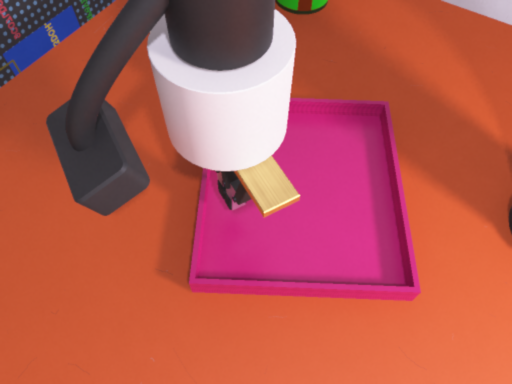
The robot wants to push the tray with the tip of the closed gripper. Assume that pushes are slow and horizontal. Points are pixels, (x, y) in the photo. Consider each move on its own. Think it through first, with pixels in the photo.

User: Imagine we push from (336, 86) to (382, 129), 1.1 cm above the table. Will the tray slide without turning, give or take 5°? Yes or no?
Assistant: Center of mass: (300, 189)
Looking along the push, its line passes 10.2 cm left of the center of mass.
Pushing on the left turns it clockwise.
Answer: No

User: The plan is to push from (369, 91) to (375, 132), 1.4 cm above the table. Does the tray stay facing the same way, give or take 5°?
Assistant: Center of mass: (300, 189)
Looking along the push, its line passes 7.0 cm left of the center of mass.
Pushing on the left turns it clockwise.
Answer: No.

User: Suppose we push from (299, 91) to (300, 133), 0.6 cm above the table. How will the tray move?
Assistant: Center of mass: (300, 189)
Looking along the push, its line passes 0.2 cm left of the center of mass.
That leaves almost no lever to turn it.
Answer: It slides along with almost no turn.

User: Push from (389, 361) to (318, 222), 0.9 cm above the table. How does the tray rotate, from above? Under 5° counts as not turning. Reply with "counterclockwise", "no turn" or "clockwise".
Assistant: Center of mass: (300, 189)
The line of the push goes through the center of mass.
That leaves almost no lever to turn it.
Answer: no turn

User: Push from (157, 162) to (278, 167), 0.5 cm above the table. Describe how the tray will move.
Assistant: Center of mass: (300, 189)
Looking along the push, its line passes 2.2 cm left of the center of mass.
Pushing on the left turns it clockwise.
Answer: It slides, and turns clockwise by about 10° (seen from above).

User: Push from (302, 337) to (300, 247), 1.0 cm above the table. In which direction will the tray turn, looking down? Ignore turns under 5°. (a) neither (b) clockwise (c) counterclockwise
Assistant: Center of mass: (300, 189)
Looking along the push, its line passes 0.1 cm left of the center of mass.
That leaves almost no lever to turn it.
Answer: a
